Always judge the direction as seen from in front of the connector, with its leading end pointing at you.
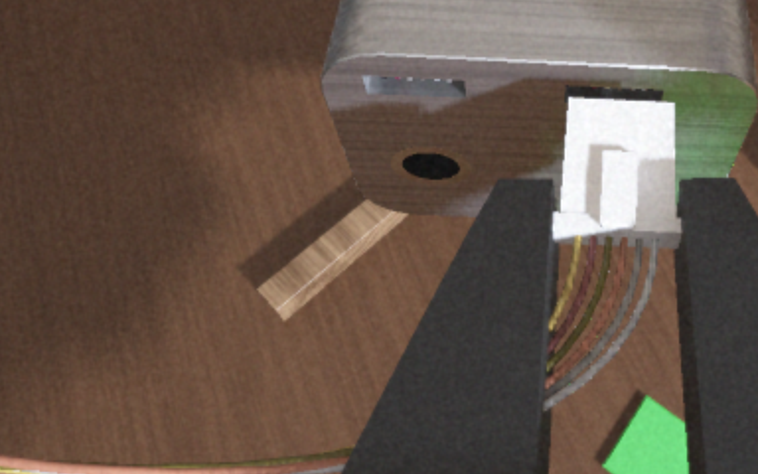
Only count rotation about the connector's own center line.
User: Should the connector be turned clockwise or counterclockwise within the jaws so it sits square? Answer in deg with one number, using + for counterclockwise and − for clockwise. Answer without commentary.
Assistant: -2
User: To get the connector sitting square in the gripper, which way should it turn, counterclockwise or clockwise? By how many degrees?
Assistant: Clockwise, 2°
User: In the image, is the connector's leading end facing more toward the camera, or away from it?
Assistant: Away
